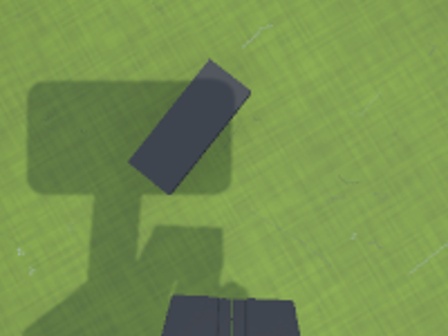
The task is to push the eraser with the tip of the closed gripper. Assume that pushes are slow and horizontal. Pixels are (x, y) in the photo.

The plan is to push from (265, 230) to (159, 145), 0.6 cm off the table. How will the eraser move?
It slides, and turns clockwise by about 45° (seen from above).
